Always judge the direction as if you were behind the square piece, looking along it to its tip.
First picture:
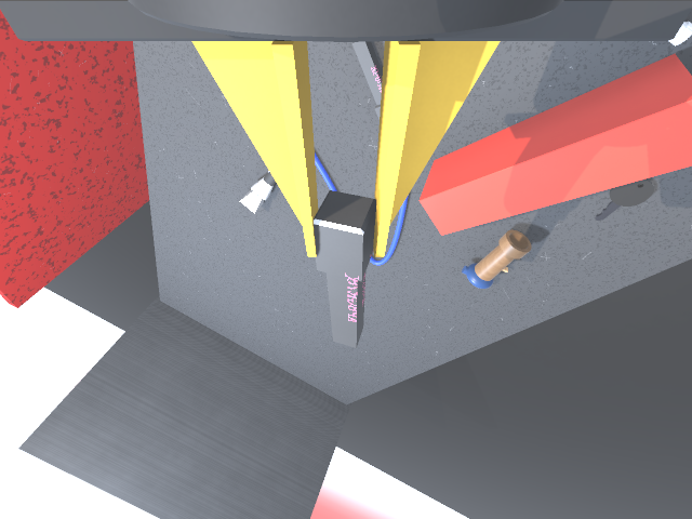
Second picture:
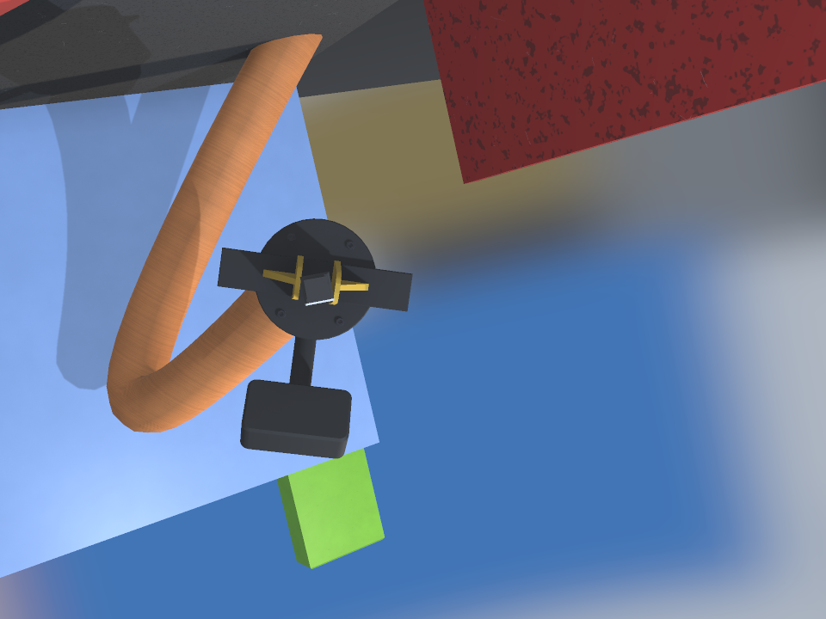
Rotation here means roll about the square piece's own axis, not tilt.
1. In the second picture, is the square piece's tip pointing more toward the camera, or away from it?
toward

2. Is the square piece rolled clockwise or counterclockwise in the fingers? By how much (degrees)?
18.3° clockwise

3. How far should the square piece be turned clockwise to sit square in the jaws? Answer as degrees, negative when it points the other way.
-18.3
